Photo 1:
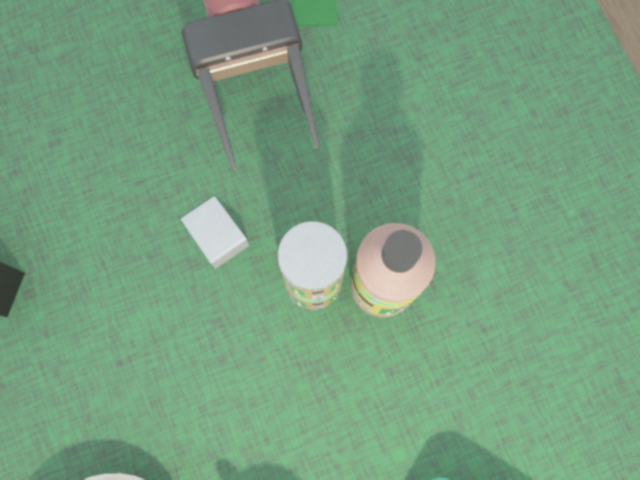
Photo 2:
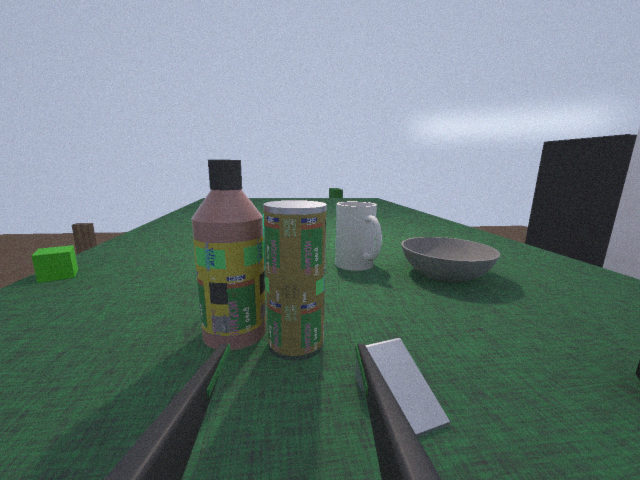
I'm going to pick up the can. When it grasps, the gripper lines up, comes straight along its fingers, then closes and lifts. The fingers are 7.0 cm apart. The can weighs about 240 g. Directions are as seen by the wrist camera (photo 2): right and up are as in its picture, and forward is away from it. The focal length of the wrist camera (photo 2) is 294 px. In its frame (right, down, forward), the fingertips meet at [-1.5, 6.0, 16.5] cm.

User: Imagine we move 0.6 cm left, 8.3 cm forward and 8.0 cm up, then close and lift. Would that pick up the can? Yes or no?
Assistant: Yes
